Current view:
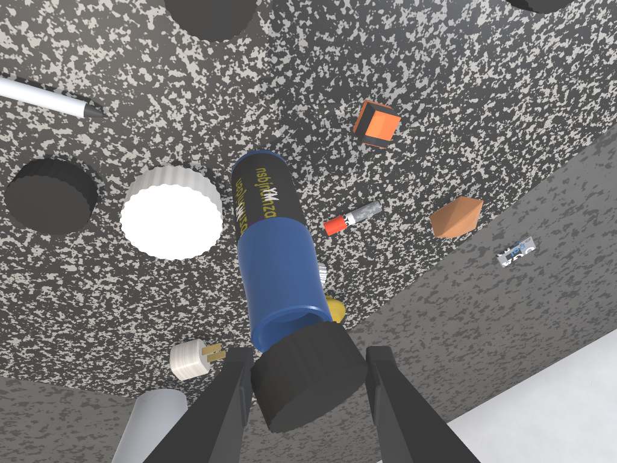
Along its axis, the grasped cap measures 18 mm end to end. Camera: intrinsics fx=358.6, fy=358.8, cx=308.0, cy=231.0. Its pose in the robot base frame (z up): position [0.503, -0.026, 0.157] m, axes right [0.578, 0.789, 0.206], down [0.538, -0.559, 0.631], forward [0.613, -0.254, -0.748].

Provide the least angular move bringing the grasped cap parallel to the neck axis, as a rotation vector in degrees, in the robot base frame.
[9, -15, 0]
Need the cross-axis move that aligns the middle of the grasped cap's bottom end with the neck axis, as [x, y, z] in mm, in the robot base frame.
[-0.2, -0.3, 0.0]
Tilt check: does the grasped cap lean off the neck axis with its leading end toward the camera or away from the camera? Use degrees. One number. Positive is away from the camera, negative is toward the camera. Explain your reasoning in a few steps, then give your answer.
If it were straight, the grasped cap would be seen about 60° from end-on
It's seen about 69° from end-on
Its rear end leans 69 - 60 = 9° away from the camera, so its leading end points toward the camera
So: -9
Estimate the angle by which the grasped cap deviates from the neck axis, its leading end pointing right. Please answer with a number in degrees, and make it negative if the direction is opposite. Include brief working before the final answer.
Leading end at (298, 355)
10 mm back along its center line: (311, 379)
If it were straight, that would be at (303, 380)
The difference has a component of 7.5 px right
At about 2.87 px/mm, that's 7.5 / 2.87 = 2.6 mm
Its rear end leans asin(2.6 / 10) = 15° that way, so its leading end points left
So: -15
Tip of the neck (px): (293, 334)
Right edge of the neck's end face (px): (332, 324)
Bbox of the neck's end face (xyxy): [253, 308, 332, 356]
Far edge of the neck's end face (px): (297, 355)
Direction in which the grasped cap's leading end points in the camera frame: [-0.46, -0.65, 0.60]
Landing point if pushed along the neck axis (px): (294, 333)
